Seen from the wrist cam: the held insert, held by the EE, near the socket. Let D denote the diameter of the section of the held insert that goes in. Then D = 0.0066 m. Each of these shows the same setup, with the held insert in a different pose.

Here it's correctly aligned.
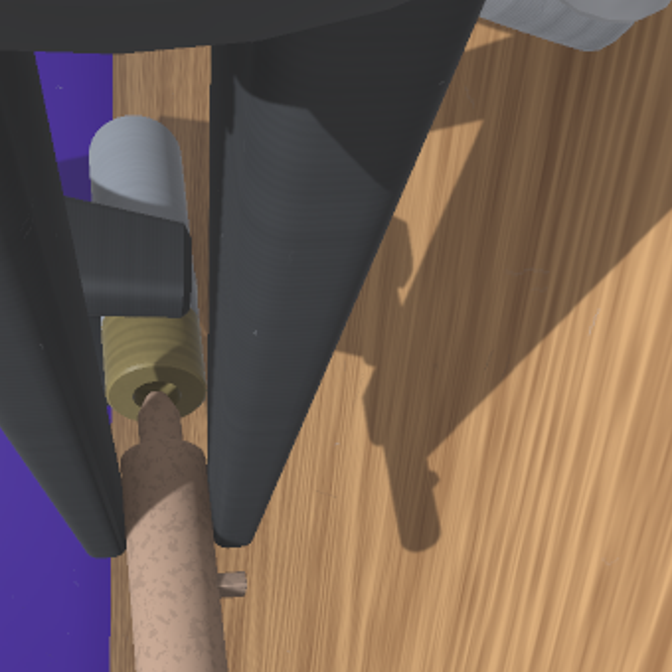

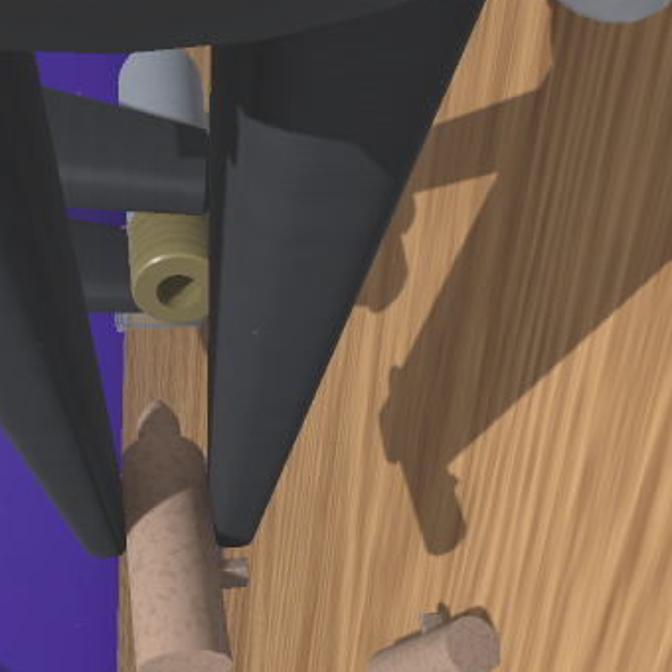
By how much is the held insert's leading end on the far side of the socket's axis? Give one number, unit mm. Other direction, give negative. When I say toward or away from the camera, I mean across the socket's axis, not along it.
-0.7
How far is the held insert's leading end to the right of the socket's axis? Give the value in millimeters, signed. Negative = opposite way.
-5.1
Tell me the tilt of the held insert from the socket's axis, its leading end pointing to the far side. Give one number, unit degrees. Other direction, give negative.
9
